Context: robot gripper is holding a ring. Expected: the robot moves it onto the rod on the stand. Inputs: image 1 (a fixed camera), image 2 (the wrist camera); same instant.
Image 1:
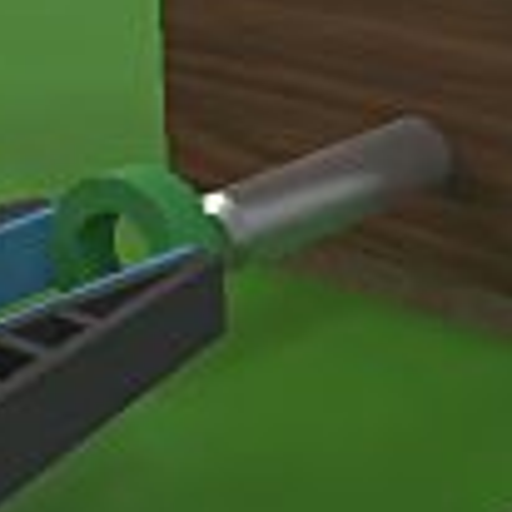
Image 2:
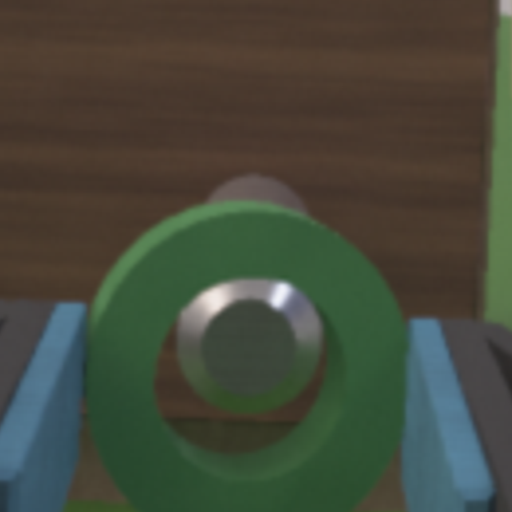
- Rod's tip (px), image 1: [211, 237]
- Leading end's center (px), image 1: [152, 245]
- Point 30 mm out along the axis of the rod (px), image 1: [54, 301]
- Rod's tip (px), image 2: [248, 346]
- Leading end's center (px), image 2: [236, 359]
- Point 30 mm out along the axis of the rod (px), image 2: [243, 470]
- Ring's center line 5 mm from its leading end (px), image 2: [244, 370]
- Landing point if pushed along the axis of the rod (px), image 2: [239, 323]
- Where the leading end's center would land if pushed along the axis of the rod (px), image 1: [206, 224]
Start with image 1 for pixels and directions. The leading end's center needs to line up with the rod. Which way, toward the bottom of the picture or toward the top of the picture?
Down
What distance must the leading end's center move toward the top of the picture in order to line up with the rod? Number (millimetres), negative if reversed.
-2.0
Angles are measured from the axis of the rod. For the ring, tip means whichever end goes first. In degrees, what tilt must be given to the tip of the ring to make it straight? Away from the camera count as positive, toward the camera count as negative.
-9°
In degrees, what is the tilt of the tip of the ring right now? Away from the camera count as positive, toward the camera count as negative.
+9°
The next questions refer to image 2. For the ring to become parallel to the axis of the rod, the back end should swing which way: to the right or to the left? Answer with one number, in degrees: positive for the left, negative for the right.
8
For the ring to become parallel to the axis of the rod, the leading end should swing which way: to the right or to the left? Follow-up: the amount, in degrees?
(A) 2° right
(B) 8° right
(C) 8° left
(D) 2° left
B
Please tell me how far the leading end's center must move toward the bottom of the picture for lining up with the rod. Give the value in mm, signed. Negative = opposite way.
1.8
